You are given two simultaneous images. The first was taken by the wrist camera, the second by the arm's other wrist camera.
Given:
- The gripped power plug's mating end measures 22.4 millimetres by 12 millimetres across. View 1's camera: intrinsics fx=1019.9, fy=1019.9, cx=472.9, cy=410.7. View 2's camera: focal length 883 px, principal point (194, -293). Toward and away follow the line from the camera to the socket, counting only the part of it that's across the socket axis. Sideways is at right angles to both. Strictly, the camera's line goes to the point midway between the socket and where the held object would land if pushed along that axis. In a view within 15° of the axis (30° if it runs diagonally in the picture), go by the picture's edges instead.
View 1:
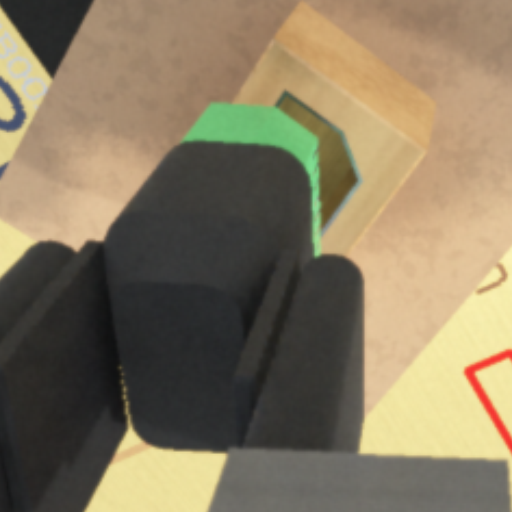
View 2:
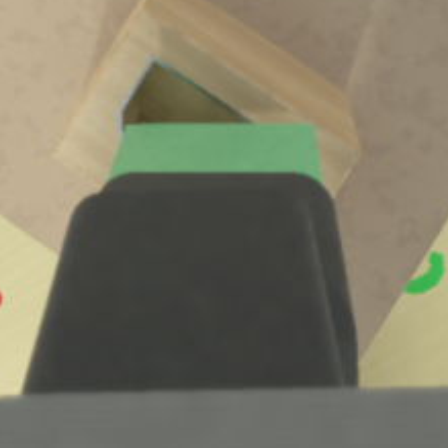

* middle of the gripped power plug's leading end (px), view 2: (221, 174)

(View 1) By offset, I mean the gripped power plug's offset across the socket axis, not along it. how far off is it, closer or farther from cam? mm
closer, 2.1 mm

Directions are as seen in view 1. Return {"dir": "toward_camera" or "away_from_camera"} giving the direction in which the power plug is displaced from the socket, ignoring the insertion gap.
{"dir": "toward_camera"}
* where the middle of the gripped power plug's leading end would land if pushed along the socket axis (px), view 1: (278, 180)
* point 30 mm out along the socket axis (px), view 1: (228, 309)
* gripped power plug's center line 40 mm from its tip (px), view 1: (184, 369)
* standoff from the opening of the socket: 5.7 mm
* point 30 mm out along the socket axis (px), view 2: (185, 303)

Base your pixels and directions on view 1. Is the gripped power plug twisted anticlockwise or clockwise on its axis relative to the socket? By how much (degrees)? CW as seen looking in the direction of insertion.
anticlockwise, 34 degrees

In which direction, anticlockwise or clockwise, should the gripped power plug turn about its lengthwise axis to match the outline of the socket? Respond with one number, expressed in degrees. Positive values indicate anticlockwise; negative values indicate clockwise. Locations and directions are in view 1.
-34
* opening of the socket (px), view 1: (281, 198)

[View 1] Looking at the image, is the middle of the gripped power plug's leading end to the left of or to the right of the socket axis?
left

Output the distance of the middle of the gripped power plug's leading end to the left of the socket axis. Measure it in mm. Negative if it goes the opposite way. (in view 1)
1.3

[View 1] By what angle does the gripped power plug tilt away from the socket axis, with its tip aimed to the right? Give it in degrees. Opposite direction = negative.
0

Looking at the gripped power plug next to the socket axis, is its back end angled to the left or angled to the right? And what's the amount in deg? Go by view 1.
0 degrees
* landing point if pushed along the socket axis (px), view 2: (223, 152)
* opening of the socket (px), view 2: (203, 154)
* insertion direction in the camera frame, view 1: [0.02, -0.55, 0.83]
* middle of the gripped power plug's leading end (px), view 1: (270, 197)

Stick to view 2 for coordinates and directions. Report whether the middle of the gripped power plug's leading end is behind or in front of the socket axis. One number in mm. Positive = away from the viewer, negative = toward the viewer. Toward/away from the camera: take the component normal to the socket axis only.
-0.6
